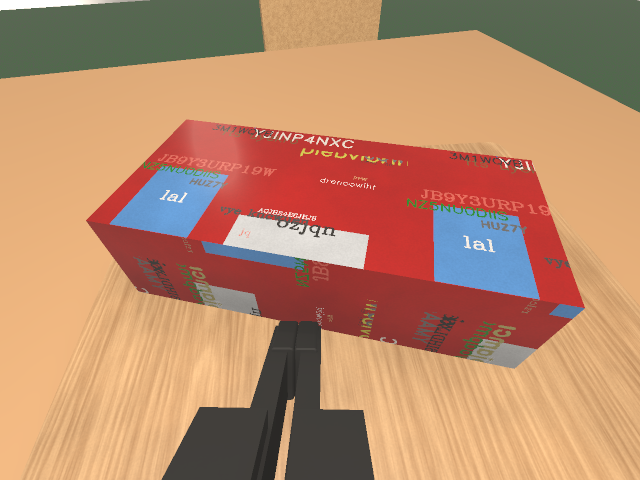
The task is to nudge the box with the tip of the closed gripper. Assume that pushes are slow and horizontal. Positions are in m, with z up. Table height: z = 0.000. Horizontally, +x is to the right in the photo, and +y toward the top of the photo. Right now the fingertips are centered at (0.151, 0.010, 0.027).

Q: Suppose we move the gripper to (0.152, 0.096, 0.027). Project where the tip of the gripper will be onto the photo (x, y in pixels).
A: (306, 208)

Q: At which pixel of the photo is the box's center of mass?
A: (329, 227)

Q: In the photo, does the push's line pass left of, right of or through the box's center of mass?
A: Left of it

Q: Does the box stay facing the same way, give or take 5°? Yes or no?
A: No

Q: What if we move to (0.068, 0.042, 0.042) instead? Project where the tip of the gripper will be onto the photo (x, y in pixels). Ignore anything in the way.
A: (121, 262)

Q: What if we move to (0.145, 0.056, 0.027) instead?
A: (290, 260)

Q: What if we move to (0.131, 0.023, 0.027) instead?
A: (257, 316)
